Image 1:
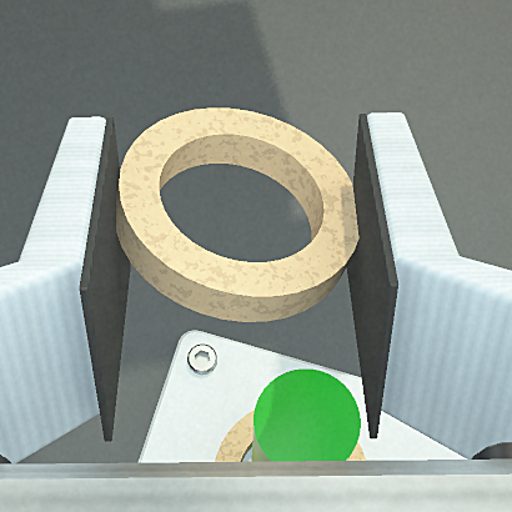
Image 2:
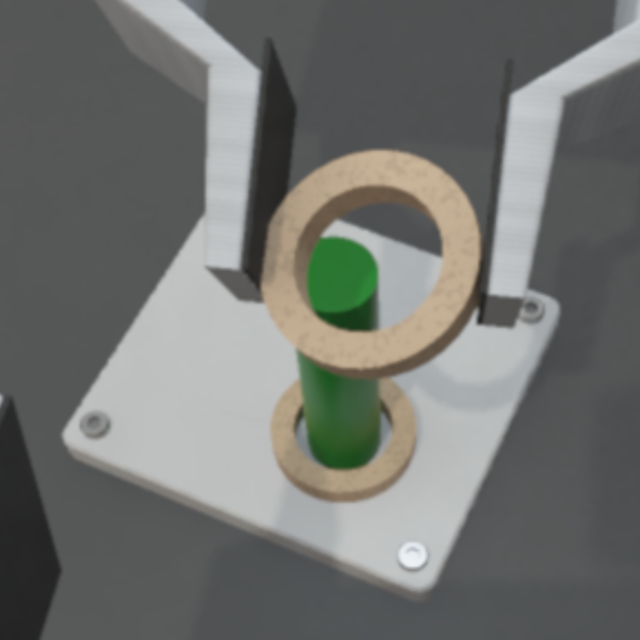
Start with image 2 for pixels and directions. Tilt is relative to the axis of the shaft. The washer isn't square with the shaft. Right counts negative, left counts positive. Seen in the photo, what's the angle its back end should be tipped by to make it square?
-15.3°
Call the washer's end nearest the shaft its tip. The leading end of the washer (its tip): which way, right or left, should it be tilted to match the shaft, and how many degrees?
Left, 15.3°
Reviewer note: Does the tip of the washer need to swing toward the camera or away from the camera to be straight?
The tip needs to swing 14.0° toward the camera.
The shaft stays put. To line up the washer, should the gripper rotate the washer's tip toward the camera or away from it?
Rotate the tip 14.0° toward the camera.
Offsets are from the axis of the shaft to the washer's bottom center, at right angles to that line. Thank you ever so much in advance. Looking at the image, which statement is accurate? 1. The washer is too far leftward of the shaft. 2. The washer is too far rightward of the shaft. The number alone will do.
2
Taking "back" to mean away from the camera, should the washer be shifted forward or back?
back
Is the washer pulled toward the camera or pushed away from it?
pulled
